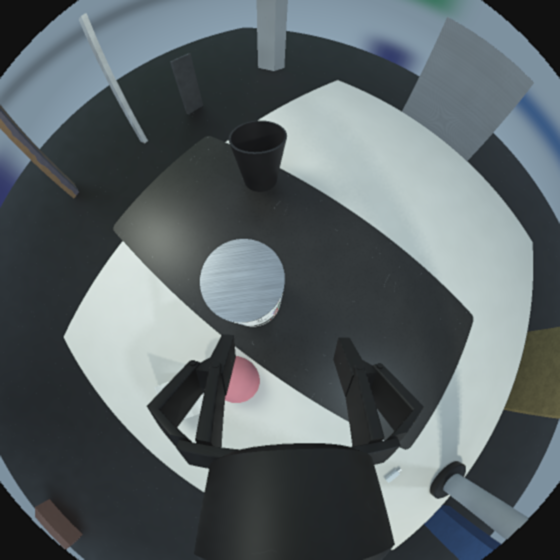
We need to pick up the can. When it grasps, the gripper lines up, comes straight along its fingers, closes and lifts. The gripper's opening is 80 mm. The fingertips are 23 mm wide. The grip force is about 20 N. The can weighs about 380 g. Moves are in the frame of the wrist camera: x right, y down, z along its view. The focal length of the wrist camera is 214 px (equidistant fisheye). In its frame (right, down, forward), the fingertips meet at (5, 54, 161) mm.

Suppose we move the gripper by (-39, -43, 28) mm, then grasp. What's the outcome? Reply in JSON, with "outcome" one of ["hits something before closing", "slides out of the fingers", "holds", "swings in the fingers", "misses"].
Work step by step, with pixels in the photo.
Open fingertips: (199, 290) and (286, 294)
Their height above the table: 98 mm
Way in: clear.
The fingers overlap it by 23 mm from their tips.
Width at the pads: 73 mm
Once gripped, the pads press on it about 5° from head-on.
Weight: about 380 g
Center of mass: (248, 291)
The pads can hold that.
Answer: {"outcome": "holds"}
